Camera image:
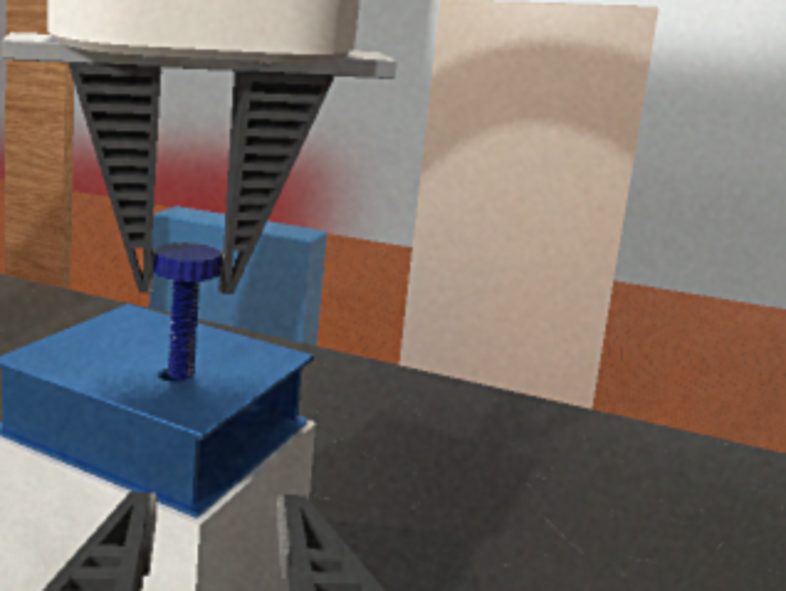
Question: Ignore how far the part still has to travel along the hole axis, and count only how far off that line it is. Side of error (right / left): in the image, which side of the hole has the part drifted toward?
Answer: Right
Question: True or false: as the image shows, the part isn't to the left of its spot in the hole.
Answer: True
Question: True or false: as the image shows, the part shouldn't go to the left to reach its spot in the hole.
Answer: False
